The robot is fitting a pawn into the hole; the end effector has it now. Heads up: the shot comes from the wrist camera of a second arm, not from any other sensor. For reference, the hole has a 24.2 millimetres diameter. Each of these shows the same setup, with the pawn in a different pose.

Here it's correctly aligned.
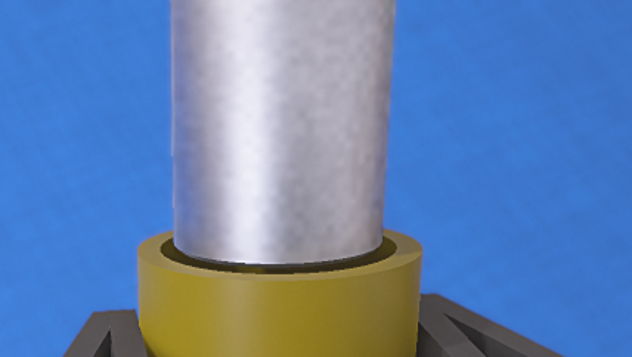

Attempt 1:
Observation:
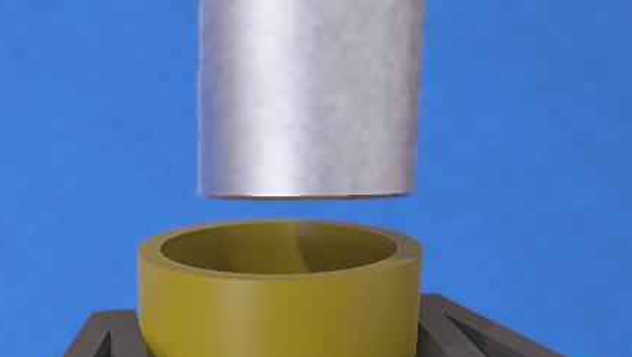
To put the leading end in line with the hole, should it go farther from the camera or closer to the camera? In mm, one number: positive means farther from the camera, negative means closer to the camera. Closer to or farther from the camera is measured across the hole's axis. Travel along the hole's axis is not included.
1.1

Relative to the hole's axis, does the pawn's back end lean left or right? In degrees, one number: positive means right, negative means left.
0

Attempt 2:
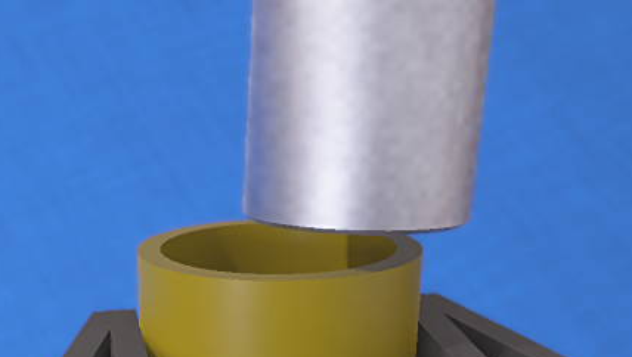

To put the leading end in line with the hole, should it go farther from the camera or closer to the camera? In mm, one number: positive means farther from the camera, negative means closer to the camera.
4.1

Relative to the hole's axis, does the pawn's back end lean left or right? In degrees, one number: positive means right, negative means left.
2
